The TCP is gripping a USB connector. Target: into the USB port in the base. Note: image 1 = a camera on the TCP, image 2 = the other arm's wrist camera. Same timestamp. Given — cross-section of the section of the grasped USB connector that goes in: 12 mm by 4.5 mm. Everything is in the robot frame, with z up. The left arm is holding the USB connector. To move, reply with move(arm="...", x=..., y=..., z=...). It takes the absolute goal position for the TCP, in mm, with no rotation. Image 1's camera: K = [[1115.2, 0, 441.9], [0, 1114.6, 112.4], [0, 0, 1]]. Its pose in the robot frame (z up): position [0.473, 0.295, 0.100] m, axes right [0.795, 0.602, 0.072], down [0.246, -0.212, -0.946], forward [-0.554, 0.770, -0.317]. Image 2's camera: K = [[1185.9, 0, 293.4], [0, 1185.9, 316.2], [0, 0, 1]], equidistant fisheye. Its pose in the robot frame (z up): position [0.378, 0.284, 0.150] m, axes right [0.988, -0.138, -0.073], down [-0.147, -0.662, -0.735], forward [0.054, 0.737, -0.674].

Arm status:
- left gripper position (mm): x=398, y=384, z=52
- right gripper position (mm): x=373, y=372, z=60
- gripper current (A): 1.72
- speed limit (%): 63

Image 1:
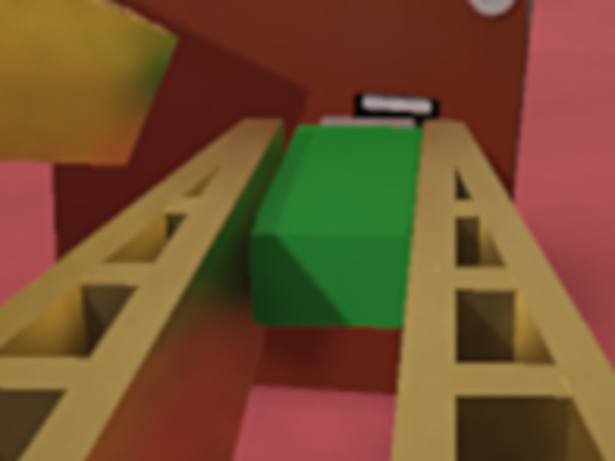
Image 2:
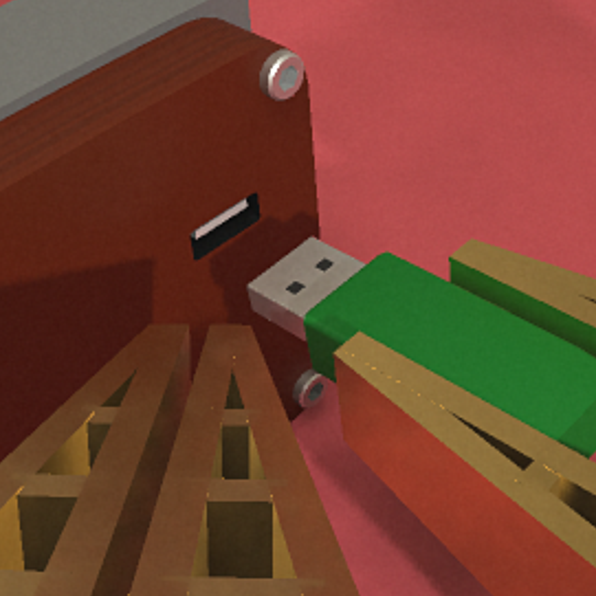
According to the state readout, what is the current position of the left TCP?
x=398, y=384, z=52

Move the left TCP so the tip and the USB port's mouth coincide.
move(arm="left", x=392, y=398, z=50)
